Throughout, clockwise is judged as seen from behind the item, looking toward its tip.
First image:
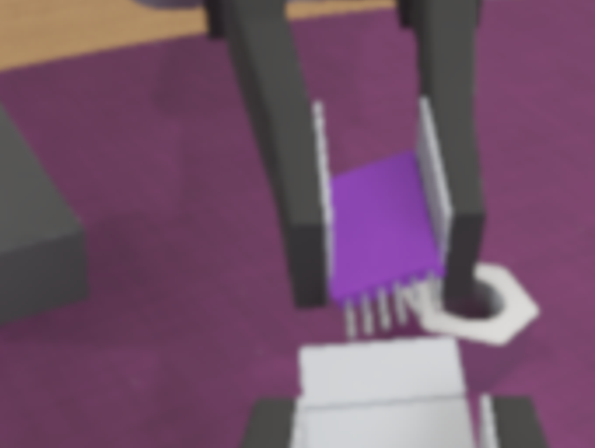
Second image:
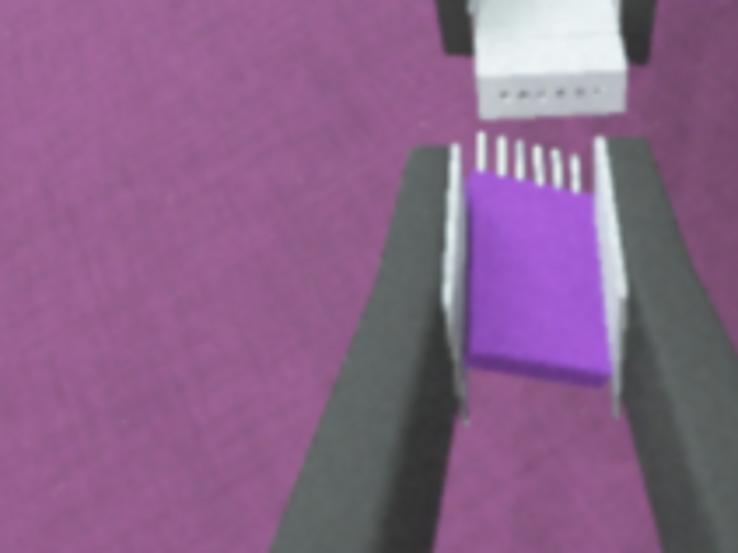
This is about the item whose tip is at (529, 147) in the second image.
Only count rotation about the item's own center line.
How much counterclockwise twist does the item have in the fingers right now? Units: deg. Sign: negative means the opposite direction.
-21.5
